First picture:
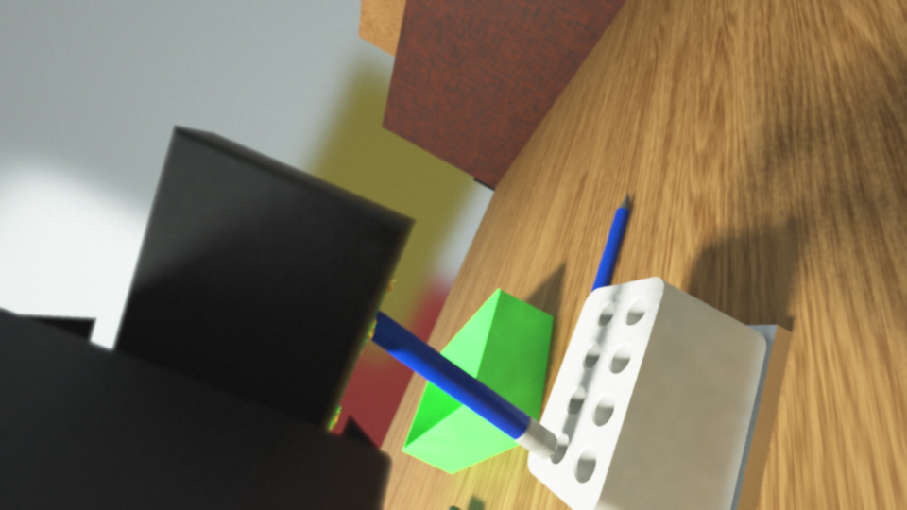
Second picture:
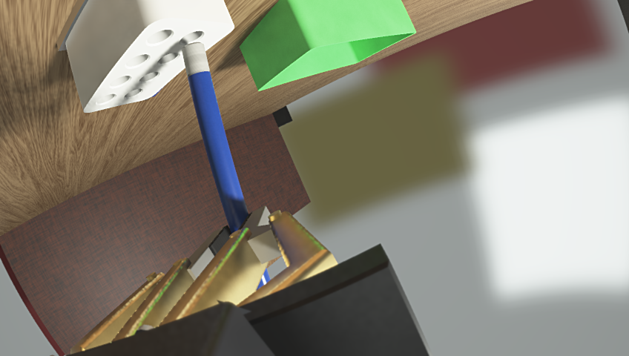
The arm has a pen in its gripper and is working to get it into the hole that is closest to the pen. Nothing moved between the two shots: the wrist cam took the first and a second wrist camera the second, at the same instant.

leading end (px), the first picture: (549, 447)
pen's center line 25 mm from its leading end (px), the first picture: (499, 412)
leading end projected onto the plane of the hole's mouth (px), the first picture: (561, 452)
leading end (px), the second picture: (192, 45)
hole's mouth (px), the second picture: (191, 38)
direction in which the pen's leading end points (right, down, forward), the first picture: [0.80, 0.59, 0.10]

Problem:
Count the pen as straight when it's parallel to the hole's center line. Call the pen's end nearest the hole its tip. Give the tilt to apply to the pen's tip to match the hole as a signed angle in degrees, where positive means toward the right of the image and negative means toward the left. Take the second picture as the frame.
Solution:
-9°

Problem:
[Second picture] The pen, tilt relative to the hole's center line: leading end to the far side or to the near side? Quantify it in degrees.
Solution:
3° to the near side
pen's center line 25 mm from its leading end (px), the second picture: (203, 96)
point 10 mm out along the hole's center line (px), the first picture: (537, 437)
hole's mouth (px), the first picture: (558, 447)
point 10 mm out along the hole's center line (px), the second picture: (198, 55)
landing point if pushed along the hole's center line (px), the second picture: (189, 36)

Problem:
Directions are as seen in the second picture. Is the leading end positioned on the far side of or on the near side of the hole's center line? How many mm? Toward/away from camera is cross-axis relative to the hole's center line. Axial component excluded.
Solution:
3 mm to the near side

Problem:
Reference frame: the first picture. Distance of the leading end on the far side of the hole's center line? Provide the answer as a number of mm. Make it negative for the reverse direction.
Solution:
-3
